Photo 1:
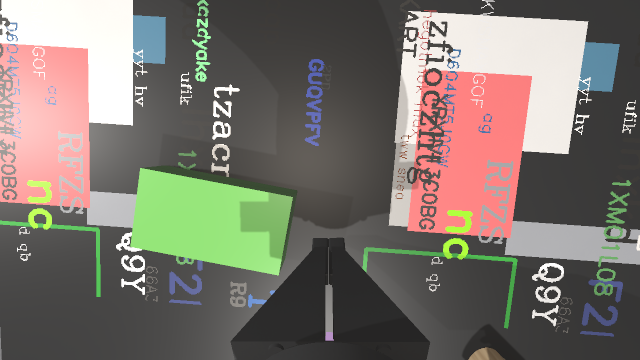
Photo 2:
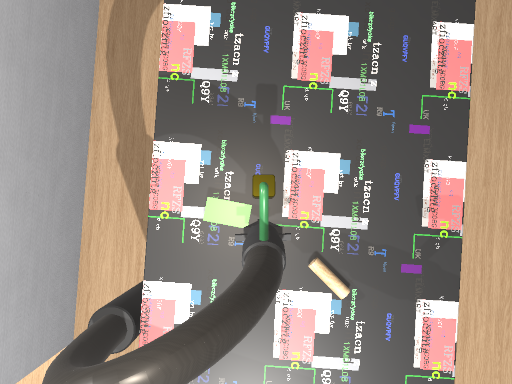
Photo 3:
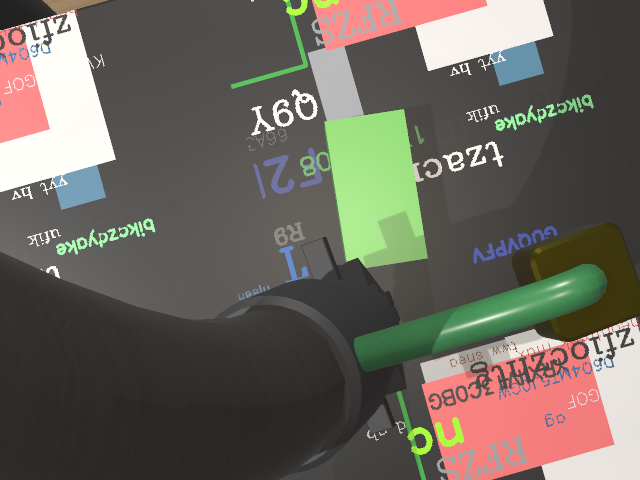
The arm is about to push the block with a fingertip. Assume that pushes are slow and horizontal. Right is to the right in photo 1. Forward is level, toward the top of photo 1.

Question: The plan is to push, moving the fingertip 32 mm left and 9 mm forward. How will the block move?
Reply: It slides along with almost no turn.
